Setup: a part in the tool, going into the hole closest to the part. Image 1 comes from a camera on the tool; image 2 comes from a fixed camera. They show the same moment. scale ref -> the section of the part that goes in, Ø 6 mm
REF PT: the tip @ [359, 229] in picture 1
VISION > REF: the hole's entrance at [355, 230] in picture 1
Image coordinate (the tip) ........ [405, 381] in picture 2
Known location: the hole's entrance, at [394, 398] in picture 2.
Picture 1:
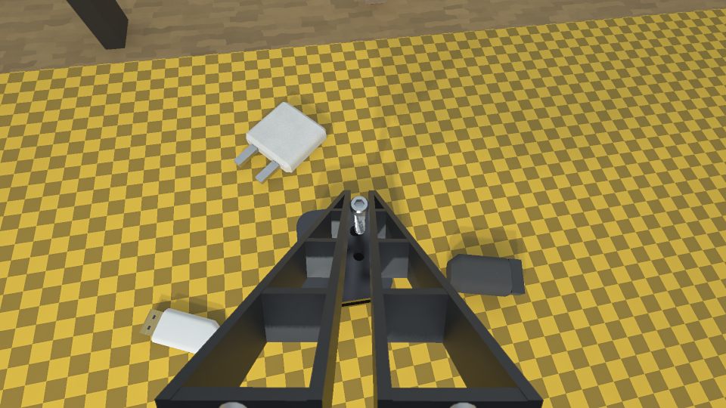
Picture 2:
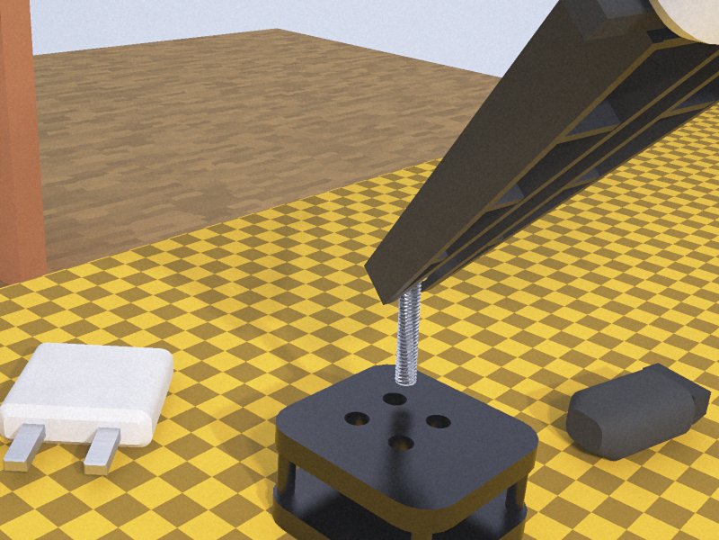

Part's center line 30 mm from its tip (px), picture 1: [359, 209]
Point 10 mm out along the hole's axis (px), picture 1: [355, 225]
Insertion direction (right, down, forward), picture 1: [-0.06, 0.40, 0.92]
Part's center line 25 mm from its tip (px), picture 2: [409, 300]
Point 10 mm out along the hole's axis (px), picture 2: [397, 367]
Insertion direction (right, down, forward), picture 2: [-0.07, 0.92, 0.39]
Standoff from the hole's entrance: 5.3 mm
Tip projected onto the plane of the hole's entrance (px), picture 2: [404, 397]
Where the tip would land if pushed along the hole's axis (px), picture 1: [359, 232]
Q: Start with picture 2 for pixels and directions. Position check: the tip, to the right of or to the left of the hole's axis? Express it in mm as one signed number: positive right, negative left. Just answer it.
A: 2.6
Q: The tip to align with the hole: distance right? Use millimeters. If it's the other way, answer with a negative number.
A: -2.6
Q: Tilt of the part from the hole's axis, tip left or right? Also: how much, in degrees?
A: Right, 2°
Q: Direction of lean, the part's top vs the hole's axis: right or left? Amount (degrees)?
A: Left, 2°
